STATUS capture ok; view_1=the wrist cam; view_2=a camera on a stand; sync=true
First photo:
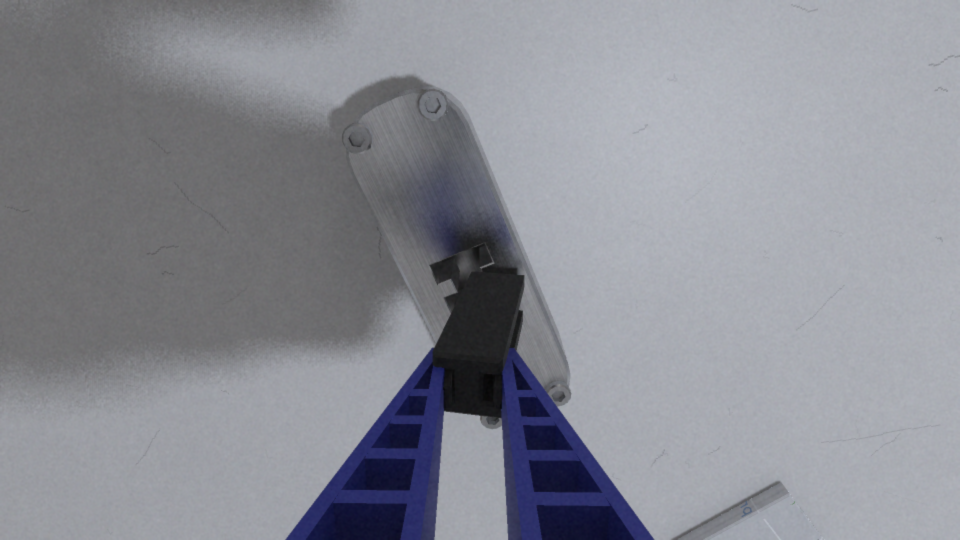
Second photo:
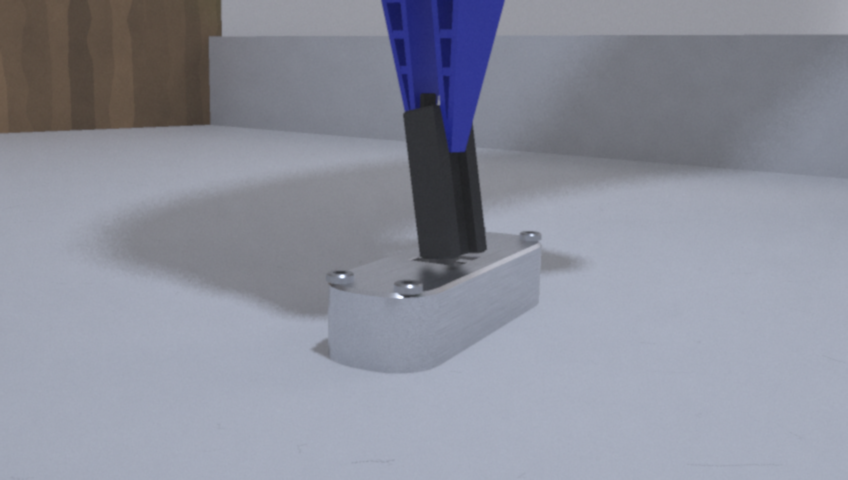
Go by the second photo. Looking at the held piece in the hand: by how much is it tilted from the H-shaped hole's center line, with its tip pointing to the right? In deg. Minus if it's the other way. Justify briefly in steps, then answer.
Tip at [453, 255]
30 mm back along its center line: [440, 143]
If it were straight, that would be at [457, 143]
The difference has a component of 16.6 px to the left
At about 3.8 px/mm, that's 16.6 / 3.8 = 4.4 mm
Its back end leans asin(4.4 / 30) = 8° that way, so its tip points to the right
Answer: 8
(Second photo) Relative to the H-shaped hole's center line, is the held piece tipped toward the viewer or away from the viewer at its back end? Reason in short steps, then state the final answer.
If it were straight, the held piece would be seen about 78° from end-on
It's seen about 84° from end-on
Its back end leans 84 - 78 = 6° away from the viewer, so its tip points toward the viewer
Answer: Away
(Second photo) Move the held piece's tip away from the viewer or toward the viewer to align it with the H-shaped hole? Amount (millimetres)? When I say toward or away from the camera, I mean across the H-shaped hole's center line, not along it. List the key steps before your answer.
The second photo: tip at [453, 255], H-shaped hole at [444, 258]
The first photo: tip at [497, 296], H-shaped hole at [468, 280]
Let g be the gap along the axis, d the offset away from the second photo's camera, and s the offset to the right in the second photo
s ≈ 2.4 mm
In the second photo it looks 0.8 mm out along the axis: 0.98 g + 0.2 d = 0.8
In the first photo it looks 7.4 mm across the axis (right is positive): -0.78 d + 0.62 s = 7.4
Solving: g = 2.4 mm, d = -7.6 mm
Answer: Away, 7.6 mm
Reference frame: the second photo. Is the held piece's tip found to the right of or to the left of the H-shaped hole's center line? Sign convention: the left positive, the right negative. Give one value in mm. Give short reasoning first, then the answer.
Tip at [453, 255], H-shaped hole at [444, 258]
Gap along the axis ≈ 2.4 mm
Pushed straight in, it lands at [453, 264]
Its miss has a component of 8.8 px to the right
Scale that way ≈ 3.67 px/mm
Offset = 8.8 / 3.67 = 2.4 mm
Answer: -2.4
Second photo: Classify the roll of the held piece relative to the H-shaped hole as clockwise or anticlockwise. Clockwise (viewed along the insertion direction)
Clockwise
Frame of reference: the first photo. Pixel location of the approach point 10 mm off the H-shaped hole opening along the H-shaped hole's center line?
[467, 296]
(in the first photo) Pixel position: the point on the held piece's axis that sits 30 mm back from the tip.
[476, 359]
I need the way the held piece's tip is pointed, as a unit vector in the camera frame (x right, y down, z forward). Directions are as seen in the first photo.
[0.18, -0.38, 0.91]
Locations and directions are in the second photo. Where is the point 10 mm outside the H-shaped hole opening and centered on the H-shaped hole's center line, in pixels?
[445, 222]
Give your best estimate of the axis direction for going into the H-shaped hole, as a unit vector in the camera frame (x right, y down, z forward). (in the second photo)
[-0.03, 0.98, 0.19]
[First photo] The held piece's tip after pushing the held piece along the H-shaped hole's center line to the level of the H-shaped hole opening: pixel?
[497, 292]
